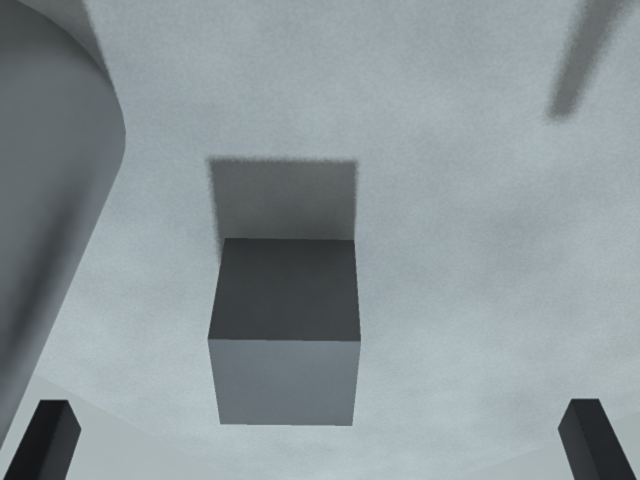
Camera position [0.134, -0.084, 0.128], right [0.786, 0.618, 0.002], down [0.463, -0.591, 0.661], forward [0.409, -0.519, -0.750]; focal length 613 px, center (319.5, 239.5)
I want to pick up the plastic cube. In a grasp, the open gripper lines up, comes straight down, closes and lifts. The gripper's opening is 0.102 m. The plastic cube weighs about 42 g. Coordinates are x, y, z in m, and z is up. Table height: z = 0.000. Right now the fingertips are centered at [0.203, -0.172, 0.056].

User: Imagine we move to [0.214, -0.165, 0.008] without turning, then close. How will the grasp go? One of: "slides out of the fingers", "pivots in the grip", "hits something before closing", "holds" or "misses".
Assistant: slides out of the fingers

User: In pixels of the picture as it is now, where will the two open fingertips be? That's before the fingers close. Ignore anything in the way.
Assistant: [176, 259] and [555, 258]
